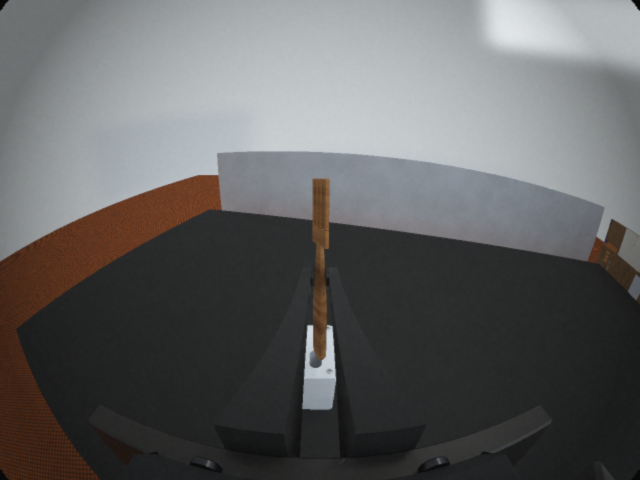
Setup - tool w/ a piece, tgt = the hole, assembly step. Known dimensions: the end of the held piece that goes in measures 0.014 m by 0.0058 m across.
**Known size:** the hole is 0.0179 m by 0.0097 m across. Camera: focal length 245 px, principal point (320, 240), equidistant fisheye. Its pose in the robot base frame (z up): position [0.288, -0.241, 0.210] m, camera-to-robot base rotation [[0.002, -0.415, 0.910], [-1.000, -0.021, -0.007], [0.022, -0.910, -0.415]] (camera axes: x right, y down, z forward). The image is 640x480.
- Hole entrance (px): (315, 358)
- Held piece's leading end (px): (319, 356)
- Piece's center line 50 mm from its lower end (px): (319, 297)
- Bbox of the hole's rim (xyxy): [309, 350, 322, 367]
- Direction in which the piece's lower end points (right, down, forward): [0.00, 0.97, 0.25]
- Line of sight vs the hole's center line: 37.6°
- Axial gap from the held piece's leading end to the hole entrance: 0.010 m
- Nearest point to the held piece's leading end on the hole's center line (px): (315, 351)
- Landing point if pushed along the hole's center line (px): (319, 364)
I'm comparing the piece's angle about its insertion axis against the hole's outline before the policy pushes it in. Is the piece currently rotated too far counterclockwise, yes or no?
Yes.
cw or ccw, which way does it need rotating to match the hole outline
cw
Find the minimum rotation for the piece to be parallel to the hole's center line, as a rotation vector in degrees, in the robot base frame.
[1, -10, 0]
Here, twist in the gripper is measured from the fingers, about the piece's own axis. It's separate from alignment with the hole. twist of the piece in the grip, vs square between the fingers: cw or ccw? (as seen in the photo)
ccw
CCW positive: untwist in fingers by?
-24.4°
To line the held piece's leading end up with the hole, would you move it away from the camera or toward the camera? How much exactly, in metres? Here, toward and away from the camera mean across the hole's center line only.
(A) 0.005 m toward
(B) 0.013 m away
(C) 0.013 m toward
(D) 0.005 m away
D
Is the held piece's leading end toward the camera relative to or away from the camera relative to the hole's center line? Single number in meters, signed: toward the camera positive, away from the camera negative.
+0.005
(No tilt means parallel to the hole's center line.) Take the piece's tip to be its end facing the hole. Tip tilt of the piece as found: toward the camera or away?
As found, the tip is tilted 9.9° toward the camera.
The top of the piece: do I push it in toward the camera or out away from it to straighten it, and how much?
In toward the camera, 9.9 degrees
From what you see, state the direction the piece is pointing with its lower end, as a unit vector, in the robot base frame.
[-0.17, -0.02, -0.99]
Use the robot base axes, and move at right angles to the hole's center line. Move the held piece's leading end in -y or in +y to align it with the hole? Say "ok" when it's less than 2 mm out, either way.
+y
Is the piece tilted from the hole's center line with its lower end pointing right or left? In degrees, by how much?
Right, 1.1°
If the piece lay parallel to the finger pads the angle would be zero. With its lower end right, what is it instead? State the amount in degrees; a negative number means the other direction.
-0.3
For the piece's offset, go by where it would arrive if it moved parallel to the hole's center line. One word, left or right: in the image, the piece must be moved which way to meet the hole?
left
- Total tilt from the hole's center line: 9.9°
